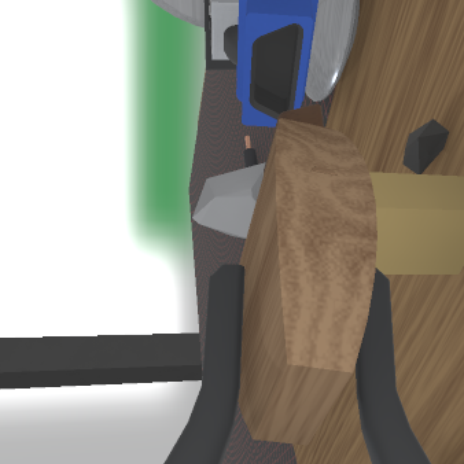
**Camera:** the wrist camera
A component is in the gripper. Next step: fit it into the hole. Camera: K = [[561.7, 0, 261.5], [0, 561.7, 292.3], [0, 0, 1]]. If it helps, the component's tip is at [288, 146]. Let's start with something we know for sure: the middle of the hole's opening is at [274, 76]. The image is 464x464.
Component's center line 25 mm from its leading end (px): [292, 239]
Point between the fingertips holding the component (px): [298, 270]
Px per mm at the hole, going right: 5.2
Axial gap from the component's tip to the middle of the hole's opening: 14.7 mm
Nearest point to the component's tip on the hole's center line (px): [274, 127]
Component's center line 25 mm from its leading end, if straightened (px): [290, 253]
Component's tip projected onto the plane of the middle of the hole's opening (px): [288, 95]
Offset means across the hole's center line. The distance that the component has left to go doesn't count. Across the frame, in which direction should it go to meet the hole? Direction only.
left
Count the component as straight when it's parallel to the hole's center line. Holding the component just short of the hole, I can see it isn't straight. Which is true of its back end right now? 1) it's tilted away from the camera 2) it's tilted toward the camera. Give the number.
2
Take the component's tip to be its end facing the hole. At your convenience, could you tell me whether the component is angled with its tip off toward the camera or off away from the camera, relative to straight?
Away
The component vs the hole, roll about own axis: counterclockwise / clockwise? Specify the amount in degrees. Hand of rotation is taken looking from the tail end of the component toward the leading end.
9° clockwise
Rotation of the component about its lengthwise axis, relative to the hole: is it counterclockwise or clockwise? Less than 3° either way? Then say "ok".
Clockwise
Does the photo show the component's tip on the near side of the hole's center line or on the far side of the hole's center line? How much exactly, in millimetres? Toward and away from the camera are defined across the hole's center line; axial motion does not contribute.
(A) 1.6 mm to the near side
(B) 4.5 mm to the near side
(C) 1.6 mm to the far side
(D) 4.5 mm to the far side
D
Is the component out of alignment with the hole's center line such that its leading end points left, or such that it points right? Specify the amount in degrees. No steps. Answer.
1° left
